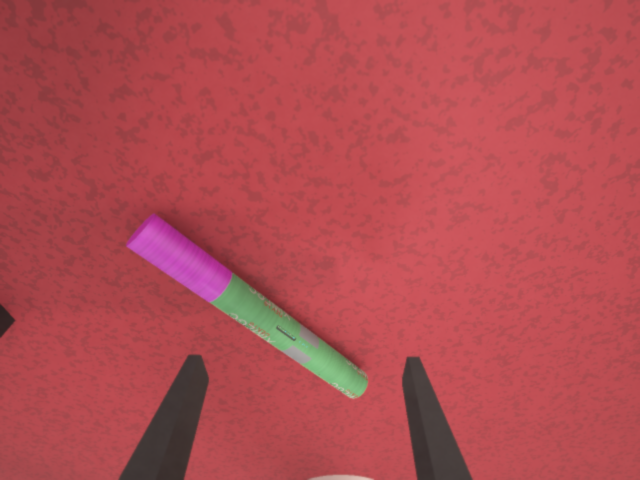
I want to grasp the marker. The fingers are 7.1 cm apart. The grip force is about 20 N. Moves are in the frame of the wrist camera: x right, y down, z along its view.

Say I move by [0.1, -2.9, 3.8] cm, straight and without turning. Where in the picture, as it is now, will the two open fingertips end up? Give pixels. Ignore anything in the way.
[232, 274] and [386, 275]

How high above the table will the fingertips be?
-0.1 cm

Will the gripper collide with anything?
Yes.

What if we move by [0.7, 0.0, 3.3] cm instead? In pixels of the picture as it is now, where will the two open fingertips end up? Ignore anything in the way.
[244, 341] and [403, 342]

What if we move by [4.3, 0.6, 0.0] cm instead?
[324, 382] and [524, 384]
